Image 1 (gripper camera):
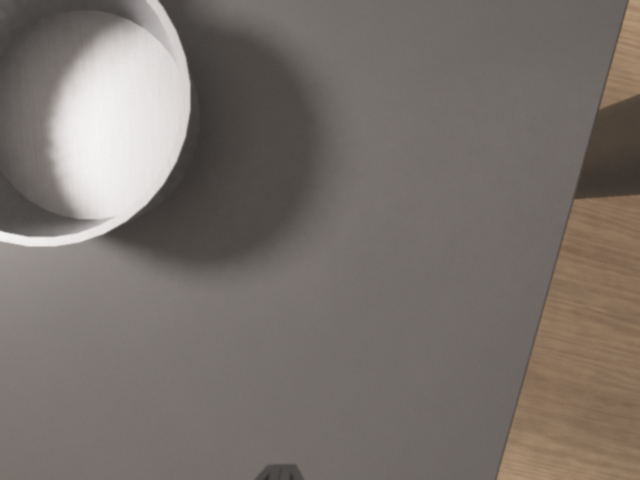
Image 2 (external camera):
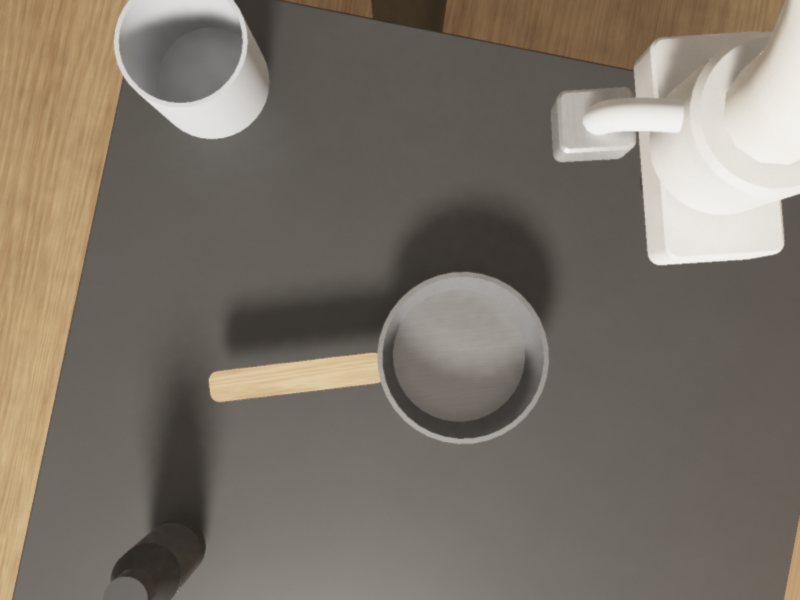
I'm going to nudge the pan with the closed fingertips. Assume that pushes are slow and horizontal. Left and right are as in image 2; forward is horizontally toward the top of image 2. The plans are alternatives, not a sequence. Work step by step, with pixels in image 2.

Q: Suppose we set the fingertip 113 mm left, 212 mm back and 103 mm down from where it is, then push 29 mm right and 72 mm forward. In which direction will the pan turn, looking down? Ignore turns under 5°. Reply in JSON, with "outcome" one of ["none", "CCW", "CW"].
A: Center of mass: (446, 357)
Path: (453, 493) to (492, 395)
Looking along the push, its line passes 42 mm right of the center of mass.
Pushing on the right turns it counterclockwise.
Answer: {"outcome": "CCW"}

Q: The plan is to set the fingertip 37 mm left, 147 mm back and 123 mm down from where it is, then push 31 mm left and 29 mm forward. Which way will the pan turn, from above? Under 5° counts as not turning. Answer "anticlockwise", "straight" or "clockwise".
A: Center of mass: (446, 357)
Path: (551, 403) to (510, 365)
Looking along the push, its line passes 30 mm right of the center of mass.
Pushing on the right turns it counterclockwise.
Answer: anticlockwise

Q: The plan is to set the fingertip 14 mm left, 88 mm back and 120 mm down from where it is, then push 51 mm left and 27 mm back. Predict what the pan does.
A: Center of mass: (446, 357)
Path: (581, 326) to (514, 362)
Looking along the push, its line passes 28 mm left of the center of mass.
Pushing on the left turns it clockwise.
Answer: It slides, and turns clockwise by about 10° (seen from above).

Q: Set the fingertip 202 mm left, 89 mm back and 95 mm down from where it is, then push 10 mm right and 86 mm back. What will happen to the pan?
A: Center of mass: (446, 357)
Path: (332, 327) to (346, 445)
Looking along the push, its line passes 81 mm right of the center of mass.
Pushing on the right turns it counterclockwise.
Answer: It slides, and turns counterclockwise by about 40° (seen from above).

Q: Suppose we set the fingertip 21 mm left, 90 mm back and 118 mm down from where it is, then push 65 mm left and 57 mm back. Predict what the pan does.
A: Center of mass: (446, 357)
Path: (572, 328) to (487, 403)
Looking along the push, its line passes 48 mm left of the center of mass.
Pushing on the left turns it clockwise.
Answer: It slides, and turns clockwise by about 30° (seen from above).
